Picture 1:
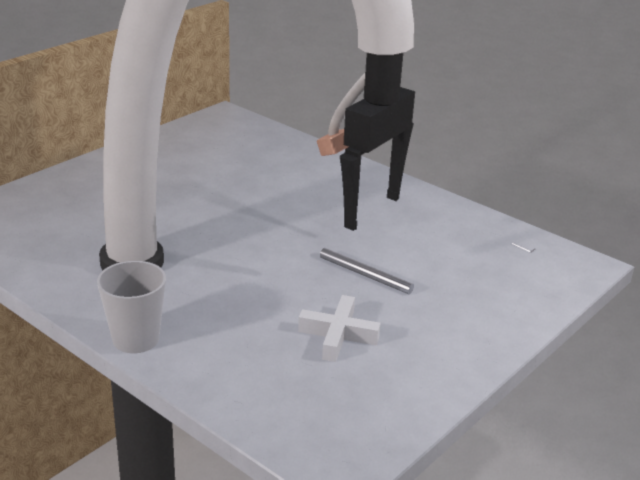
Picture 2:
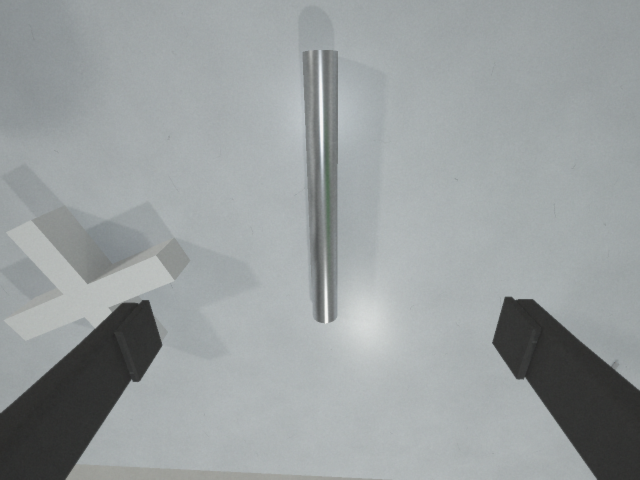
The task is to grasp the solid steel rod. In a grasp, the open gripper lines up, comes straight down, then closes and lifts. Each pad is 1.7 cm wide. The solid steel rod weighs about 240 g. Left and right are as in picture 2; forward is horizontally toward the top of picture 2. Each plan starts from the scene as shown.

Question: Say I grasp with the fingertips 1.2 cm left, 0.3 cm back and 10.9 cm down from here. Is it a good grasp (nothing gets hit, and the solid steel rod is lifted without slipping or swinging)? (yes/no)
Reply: no

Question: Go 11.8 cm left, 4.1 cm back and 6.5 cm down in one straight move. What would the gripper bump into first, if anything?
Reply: Nothing

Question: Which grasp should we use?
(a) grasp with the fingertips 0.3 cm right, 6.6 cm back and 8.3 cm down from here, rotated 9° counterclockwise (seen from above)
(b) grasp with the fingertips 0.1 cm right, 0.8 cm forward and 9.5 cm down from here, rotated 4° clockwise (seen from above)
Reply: (b)

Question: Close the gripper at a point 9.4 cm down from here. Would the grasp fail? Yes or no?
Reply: No

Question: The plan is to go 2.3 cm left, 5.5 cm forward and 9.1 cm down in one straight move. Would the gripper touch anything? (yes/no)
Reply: no

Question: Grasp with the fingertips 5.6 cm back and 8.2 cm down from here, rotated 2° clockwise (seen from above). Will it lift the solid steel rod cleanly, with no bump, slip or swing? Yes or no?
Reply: No

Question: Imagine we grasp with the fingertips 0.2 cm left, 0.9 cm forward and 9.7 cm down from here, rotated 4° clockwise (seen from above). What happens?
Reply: It's held firmly, and lifts cleanly.

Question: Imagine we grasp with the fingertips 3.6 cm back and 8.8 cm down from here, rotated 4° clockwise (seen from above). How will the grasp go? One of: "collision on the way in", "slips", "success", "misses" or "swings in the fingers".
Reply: slips

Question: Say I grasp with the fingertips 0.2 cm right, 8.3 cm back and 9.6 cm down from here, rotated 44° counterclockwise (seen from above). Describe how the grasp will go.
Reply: A finger catches its edge, and pushes it aside.

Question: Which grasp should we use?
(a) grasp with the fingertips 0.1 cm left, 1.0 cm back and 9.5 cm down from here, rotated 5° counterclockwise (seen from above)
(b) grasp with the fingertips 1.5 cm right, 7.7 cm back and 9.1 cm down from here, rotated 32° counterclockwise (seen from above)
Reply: (a)
